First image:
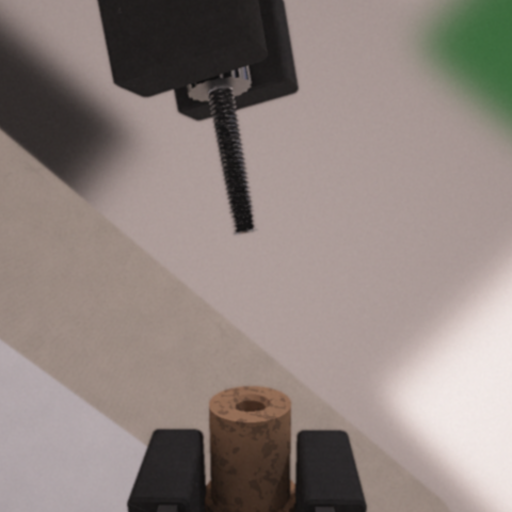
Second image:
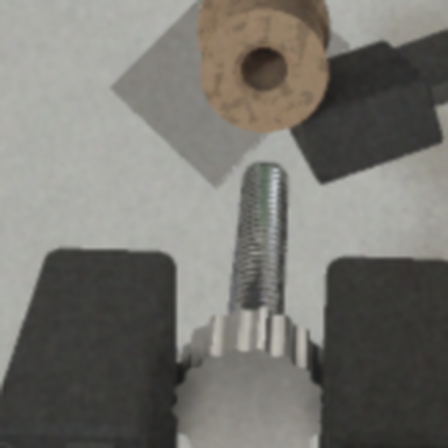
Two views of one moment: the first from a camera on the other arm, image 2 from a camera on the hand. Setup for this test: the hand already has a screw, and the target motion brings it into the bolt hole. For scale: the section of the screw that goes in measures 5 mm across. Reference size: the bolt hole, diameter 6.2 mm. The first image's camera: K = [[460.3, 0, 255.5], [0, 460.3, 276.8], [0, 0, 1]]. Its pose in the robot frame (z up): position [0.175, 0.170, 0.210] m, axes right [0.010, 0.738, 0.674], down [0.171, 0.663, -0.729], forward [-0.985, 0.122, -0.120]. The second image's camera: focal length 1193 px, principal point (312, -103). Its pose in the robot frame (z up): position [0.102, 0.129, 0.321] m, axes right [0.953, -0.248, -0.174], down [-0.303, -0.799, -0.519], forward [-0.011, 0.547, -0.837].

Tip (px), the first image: (245, 233)
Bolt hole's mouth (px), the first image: (250, 402)
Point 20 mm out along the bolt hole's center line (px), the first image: (249, 306)
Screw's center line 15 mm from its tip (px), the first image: (231, 154)
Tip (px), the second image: (265, 179)
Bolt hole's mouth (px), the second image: (264, 71)
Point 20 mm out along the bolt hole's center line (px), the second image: (264, 124)
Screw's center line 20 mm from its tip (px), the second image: (256, 310)
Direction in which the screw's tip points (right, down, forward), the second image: [0.00, -0.35, 0.94]
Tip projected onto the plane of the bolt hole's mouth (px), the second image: (265, 76)
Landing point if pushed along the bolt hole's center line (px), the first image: (246, 402)
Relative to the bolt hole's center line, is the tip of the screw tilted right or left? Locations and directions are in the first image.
Right
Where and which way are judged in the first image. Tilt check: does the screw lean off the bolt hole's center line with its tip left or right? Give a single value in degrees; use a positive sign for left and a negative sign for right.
-10
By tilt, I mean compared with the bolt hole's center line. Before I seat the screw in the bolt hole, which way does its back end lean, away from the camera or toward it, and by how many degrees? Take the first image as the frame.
Away from the camera, by 6 degrees.
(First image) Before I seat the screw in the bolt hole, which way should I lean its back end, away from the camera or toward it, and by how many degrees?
Toward the camera, by 6 degrees.
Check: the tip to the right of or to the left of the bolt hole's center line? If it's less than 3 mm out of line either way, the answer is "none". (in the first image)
none
